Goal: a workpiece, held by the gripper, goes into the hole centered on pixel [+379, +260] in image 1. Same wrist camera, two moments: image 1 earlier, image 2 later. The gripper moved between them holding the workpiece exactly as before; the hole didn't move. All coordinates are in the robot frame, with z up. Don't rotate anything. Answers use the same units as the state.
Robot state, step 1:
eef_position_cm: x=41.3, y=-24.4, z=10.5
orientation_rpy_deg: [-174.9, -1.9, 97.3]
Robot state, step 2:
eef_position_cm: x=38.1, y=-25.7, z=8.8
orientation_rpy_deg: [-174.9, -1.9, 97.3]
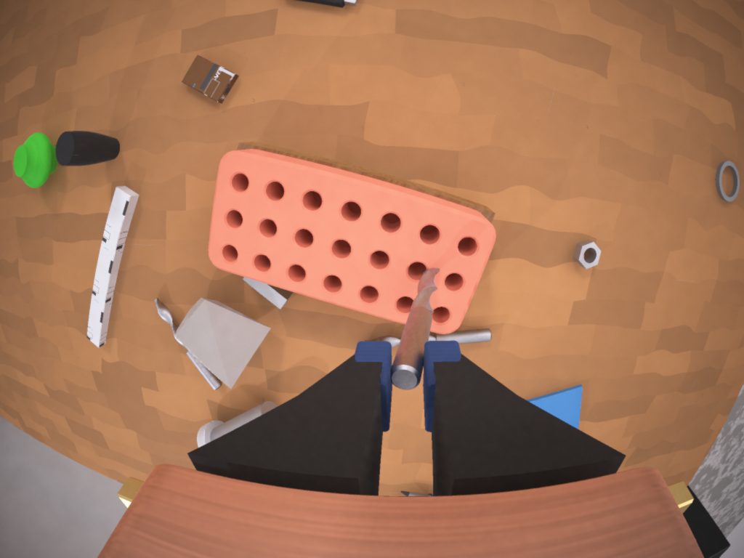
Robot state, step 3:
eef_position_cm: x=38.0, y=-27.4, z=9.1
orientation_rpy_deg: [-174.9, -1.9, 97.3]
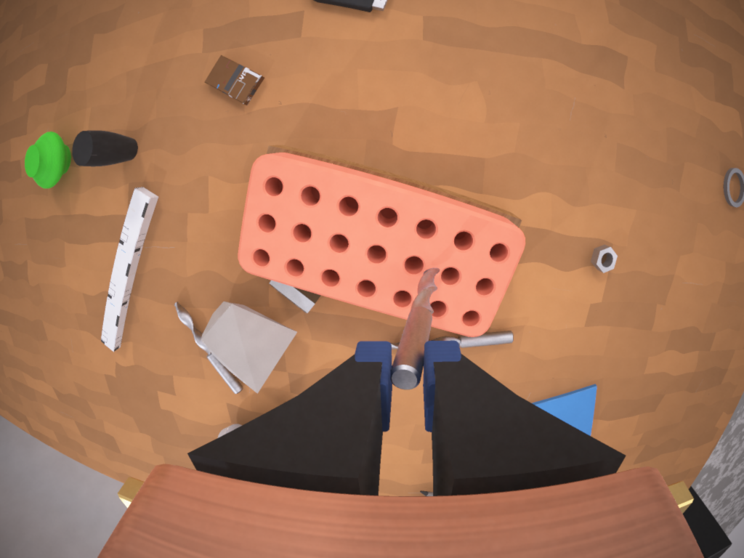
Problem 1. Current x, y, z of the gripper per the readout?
x=38.0, y=-27.4, z=9.1
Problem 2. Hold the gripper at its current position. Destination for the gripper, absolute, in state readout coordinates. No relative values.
x=38.0, y=-27.4, z=9.1
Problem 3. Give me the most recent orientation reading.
[-174.9, -1.9, 97.3]
